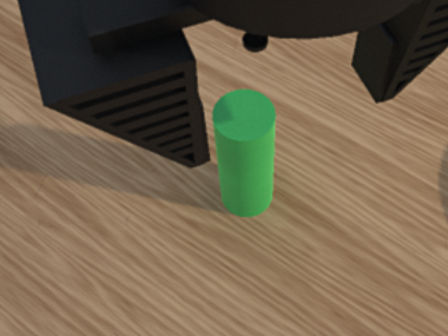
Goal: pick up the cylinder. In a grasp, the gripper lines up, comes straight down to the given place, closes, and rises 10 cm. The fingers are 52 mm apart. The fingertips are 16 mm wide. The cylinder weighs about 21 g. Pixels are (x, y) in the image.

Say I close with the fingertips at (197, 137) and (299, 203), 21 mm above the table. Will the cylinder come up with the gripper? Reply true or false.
true
